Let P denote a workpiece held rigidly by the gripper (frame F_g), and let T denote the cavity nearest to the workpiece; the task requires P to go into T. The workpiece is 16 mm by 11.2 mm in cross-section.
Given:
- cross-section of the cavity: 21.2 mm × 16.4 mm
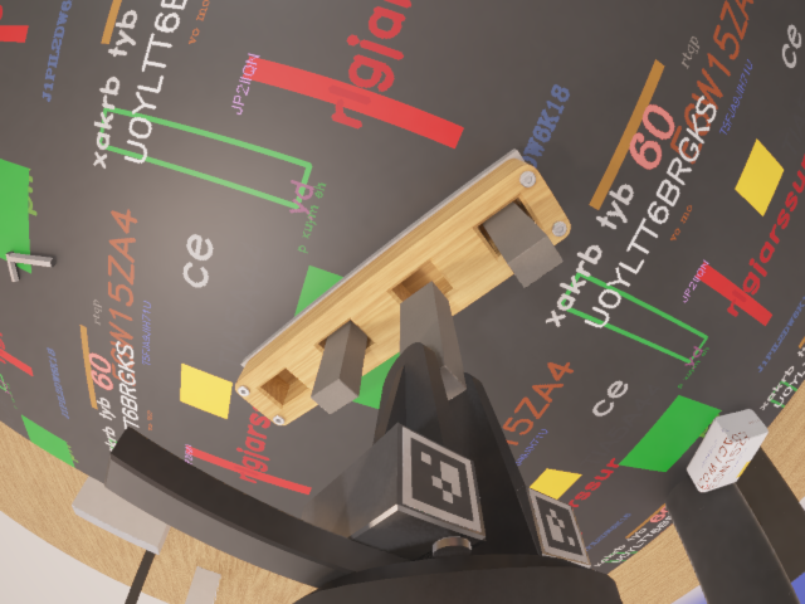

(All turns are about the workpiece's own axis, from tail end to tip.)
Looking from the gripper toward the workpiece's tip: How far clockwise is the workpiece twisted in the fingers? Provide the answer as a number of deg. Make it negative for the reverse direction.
14
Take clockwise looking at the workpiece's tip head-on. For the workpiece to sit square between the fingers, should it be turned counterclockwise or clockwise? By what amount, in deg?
clockwise, 14°
